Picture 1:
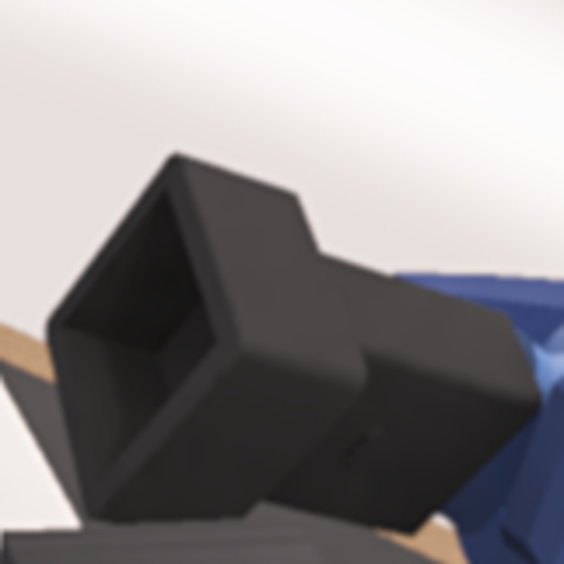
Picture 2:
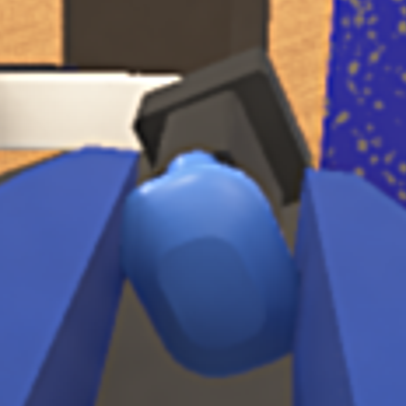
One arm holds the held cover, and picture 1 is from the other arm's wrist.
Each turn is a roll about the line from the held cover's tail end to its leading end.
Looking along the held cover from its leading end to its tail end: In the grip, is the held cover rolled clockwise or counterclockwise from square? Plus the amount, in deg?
Clockwise, 29°

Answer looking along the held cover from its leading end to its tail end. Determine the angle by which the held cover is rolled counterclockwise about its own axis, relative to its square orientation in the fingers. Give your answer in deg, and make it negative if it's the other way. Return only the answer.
-29
